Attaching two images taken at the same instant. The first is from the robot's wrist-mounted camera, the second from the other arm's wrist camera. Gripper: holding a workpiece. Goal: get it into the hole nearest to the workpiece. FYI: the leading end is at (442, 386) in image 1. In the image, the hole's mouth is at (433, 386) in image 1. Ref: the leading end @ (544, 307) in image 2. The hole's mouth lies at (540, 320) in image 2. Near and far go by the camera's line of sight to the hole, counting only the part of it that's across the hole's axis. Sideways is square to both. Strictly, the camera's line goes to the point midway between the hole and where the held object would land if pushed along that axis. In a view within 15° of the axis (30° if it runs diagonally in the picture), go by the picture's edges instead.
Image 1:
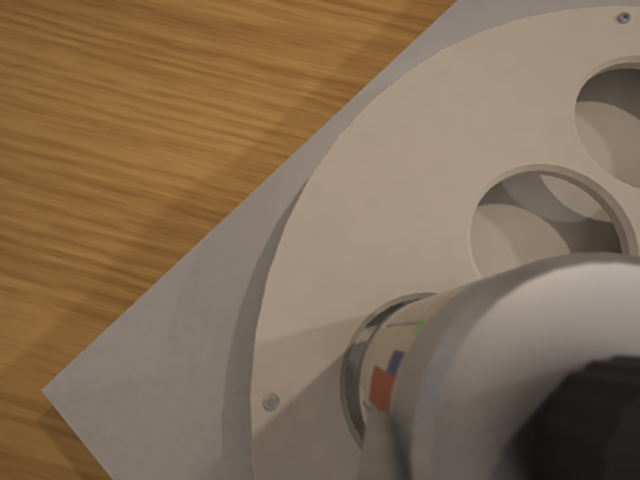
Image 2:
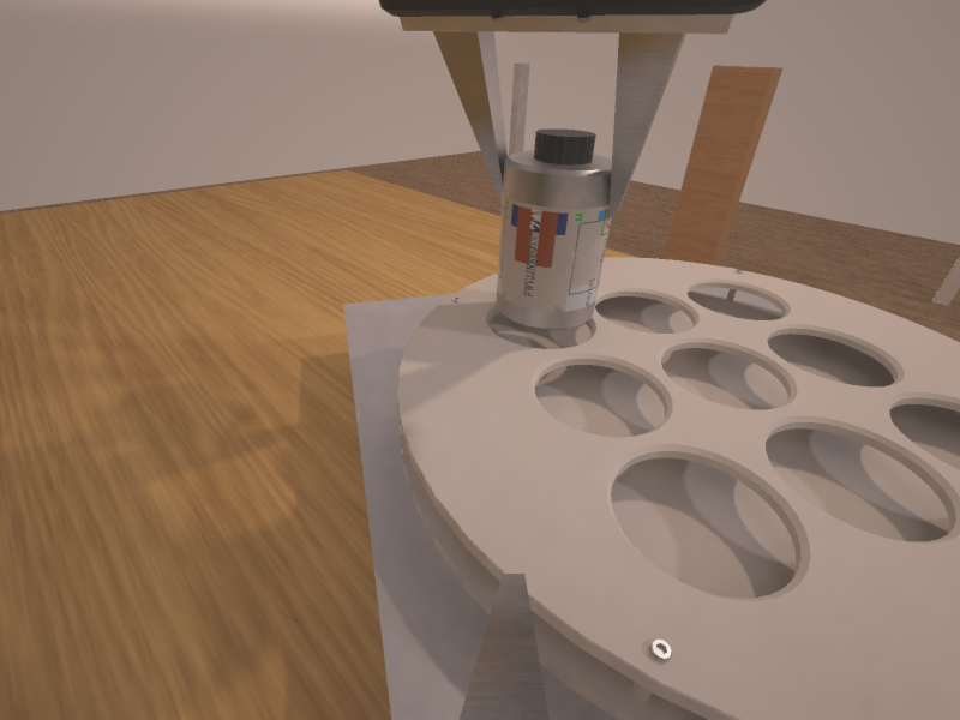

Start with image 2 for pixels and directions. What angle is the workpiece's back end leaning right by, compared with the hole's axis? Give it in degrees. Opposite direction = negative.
0
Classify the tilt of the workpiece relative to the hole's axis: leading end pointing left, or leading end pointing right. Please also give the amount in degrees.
0°
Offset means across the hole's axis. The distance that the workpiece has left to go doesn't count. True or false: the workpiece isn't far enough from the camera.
False
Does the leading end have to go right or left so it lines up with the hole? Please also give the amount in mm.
left, 1 mm
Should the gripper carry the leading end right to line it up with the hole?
no
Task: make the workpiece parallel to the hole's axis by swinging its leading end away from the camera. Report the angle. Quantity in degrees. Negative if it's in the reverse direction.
0
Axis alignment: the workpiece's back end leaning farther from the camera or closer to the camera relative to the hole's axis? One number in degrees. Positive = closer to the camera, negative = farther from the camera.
0
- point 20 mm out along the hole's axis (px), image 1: (451, 395)
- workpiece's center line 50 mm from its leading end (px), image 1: (517, 419)
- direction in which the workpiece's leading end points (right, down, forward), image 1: [-0.01, 0.25, 0.97]
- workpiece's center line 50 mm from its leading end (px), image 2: (554, 224)
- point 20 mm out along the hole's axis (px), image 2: (544, 289)
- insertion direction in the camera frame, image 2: [-0.03, 0.84, 0.54]
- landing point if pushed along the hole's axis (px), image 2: (542, 320)
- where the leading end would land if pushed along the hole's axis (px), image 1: (435, 383)
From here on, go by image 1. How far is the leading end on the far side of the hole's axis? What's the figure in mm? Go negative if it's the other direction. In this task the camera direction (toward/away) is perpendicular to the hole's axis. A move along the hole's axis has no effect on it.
0
